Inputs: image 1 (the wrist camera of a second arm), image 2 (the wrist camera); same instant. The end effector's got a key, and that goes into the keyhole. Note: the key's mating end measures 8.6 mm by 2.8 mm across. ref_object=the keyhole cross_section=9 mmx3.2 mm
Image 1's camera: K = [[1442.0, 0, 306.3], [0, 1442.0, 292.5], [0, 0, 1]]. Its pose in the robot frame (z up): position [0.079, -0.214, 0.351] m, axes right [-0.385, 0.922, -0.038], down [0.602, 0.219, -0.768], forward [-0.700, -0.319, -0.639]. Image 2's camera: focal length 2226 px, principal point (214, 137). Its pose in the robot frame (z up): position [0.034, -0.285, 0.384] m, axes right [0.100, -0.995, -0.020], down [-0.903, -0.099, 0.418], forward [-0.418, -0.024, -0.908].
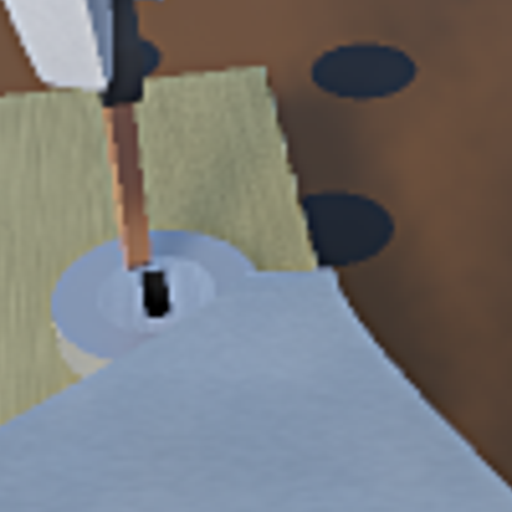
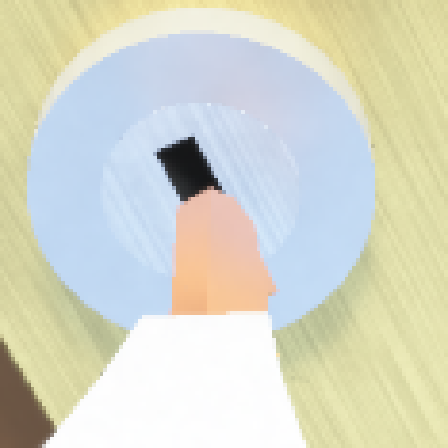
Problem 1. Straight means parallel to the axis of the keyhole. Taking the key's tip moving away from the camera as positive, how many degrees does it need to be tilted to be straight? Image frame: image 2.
3.1°
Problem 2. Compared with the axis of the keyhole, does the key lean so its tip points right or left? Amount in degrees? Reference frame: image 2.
Left, 0.5°
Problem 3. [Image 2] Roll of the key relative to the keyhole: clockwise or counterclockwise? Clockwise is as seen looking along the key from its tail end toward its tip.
Counterclockwise
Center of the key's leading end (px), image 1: (136, 263)
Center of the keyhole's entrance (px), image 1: (155, 293)
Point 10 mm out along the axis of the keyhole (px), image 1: (147, 228)
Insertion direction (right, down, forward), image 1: [0.04, 0.77, 0.64]
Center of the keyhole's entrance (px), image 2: (201, 193)
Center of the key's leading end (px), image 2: (228, 220)
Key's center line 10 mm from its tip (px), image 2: (227, 293)
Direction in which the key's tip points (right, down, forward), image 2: [0.01, -0.47, 0.88]
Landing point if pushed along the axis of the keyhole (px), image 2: (229, 193)
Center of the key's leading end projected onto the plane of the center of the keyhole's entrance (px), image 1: (140, 291)
